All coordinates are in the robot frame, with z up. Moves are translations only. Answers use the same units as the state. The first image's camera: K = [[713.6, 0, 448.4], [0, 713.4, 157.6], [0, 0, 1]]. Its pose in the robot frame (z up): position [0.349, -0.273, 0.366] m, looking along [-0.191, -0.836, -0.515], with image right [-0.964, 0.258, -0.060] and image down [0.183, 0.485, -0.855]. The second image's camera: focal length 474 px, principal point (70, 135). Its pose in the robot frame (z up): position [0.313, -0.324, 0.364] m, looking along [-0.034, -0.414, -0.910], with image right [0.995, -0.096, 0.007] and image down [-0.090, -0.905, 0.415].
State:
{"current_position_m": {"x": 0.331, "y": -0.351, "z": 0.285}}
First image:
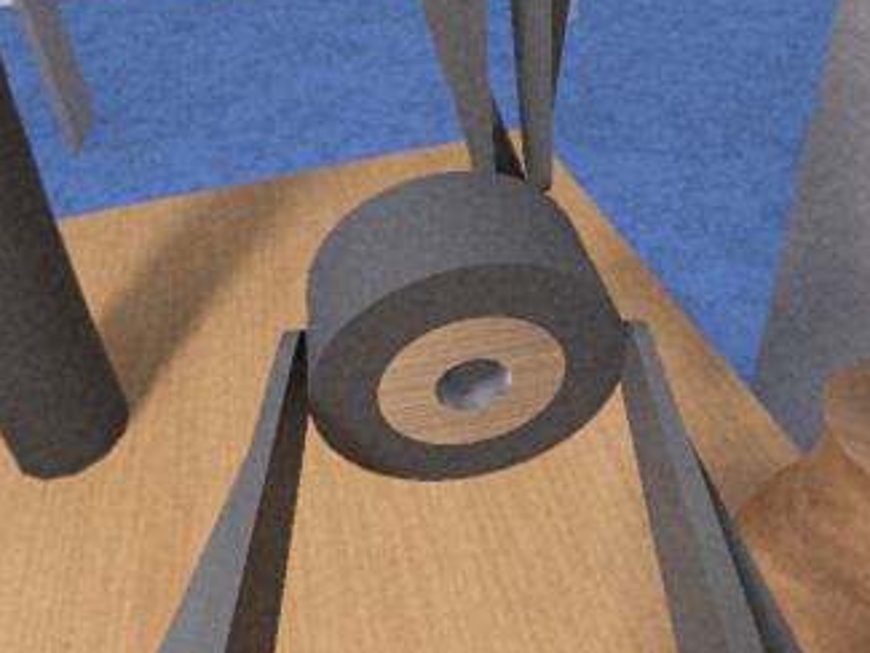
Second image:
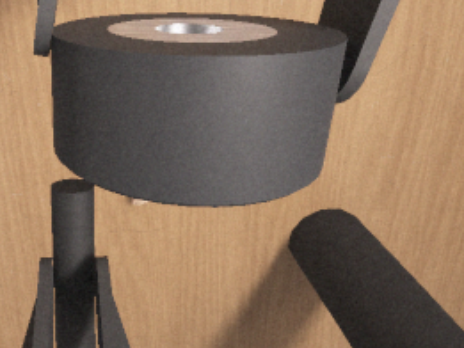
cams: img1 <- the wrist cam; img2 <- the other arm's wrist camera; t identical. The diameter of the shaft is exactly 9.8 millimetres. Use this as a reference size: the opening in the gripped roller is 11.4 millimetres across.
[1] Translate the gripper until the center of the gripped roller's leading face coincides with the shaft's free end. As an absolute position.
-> {"x": 0.310, "y": -0.365, "z": 0.272}
